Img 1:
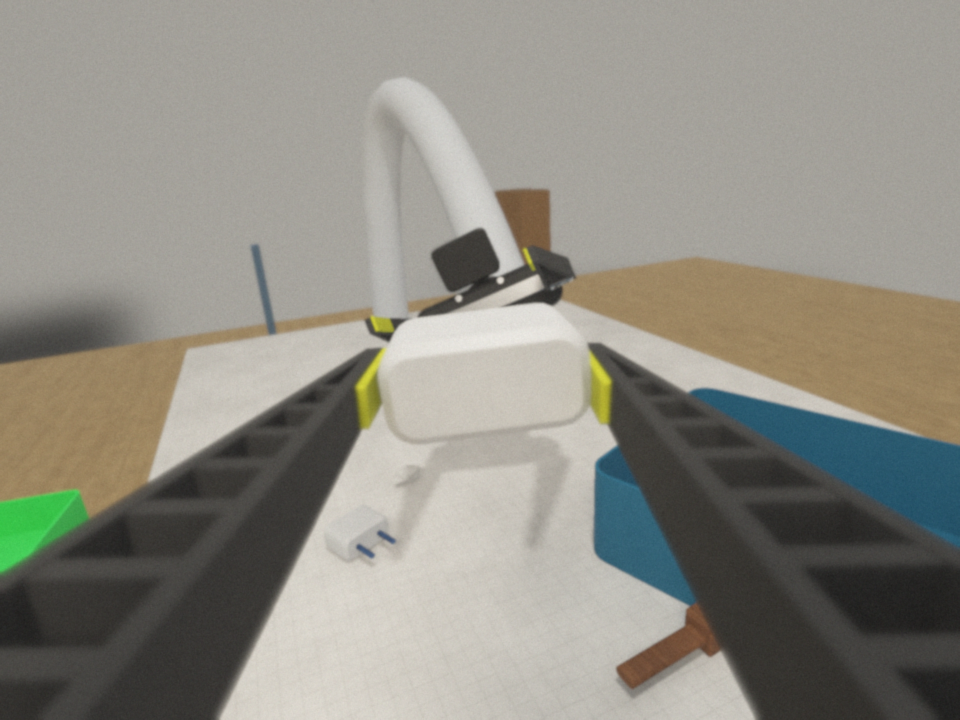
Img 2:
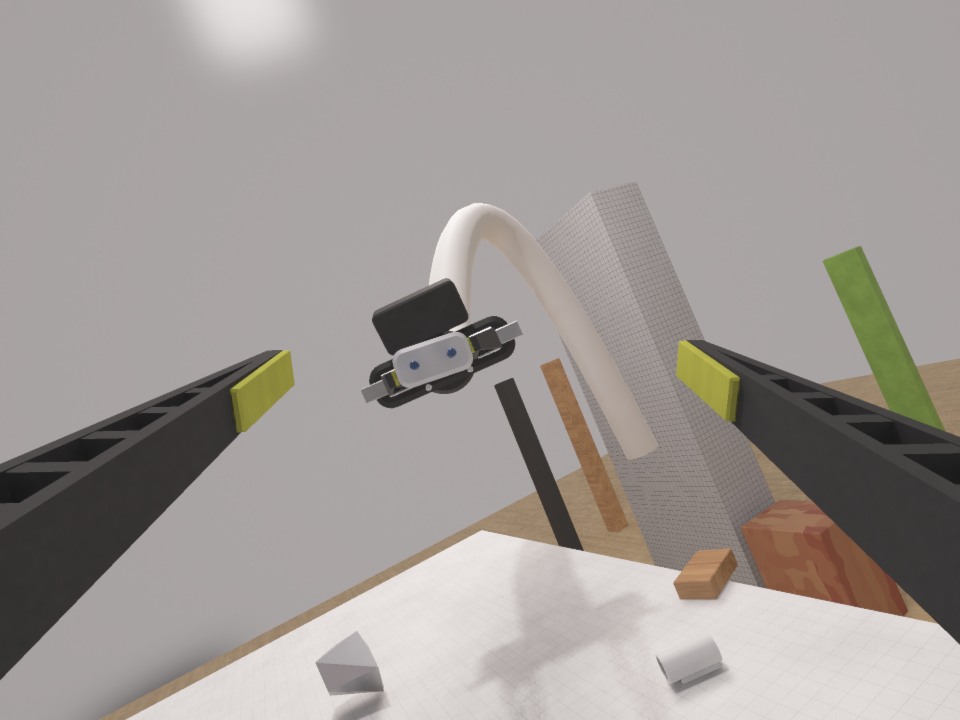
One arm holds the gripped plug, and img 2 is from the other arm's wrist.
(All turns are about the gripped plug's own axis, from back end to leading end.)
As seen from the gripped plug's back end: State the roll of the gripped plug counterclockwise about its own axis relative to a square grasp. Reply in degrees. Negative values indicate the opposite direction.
+5

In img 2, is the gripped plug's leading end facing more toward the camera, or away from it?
toward
